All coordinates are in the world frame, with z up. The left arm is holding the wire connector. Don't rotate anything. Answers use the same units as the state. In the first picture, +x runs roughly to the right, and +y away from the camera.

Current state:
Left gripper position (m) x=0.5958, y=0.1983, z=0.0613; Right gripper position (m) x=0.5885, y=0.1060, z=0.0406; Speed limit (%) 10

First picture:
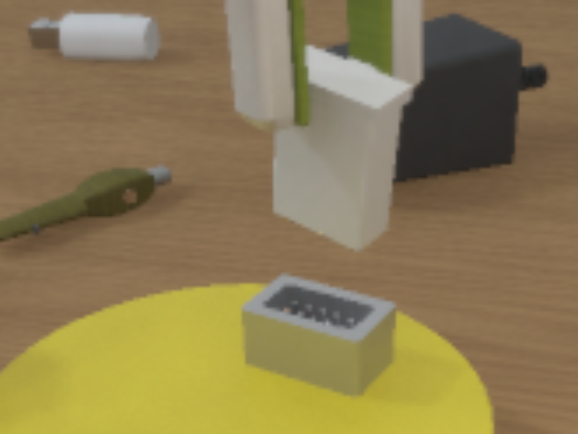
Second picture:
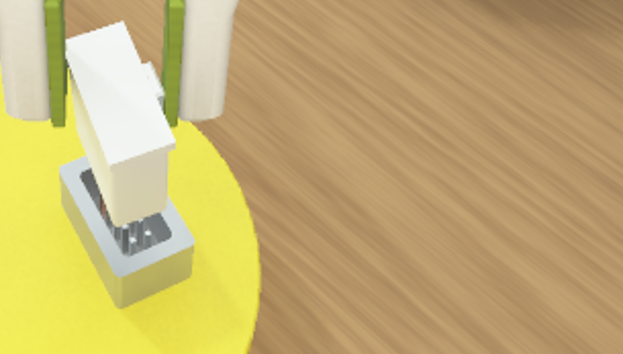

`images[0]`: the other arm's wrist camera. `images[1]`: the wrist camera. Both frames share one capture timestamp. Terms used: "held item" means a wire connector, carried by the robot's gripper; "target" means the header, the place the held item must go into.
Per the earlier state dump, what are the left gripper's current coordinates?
x=0.5958, y=0.1983, z=0.0613
